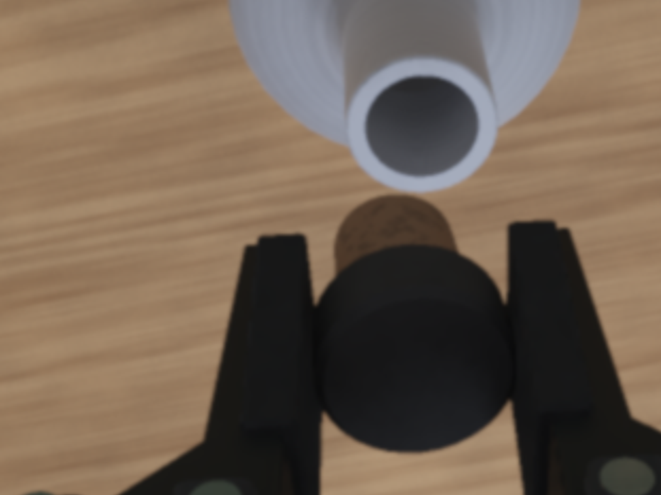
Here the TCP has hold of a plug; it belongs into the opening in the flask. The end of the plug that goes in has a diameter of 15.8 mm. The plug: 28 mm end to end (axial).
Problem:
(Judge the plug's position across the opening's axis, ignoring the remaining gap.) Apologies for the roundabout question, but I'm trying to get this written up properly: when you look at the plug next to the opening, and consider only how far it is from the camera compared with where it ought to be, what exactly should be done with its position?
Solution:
Move it farther from the camera
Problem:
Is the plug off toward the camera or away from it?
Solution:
toward
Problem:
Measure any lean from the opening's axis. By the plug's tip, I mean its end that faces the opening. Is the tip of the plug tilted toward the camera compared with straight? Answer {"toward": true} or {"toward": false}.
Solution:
{"toward": false}
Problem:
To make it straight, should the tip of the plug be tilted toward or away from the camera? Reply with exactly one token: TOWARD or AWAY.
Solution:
TOWARD
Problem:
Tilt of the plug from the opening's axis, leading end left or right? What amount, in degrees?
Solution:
3° left
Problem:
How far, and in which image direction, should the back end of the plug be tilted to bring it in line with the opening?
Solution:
3° to the left
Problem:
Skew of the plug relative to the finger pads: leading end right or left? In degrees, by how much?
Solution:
4° left
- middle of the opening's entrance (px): (422, 127)
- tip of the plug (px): (394, 247)
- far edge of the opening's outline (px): (426, 176)
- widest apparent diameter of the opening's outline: 115 px
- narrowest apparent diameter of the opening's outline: 101 px
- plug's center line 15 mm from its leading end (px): (406, 314)
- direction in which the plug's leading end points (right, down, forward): [-0.12, -0.59, 0.80]
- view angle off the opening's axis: 29°
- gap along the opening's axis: 34.5 mm
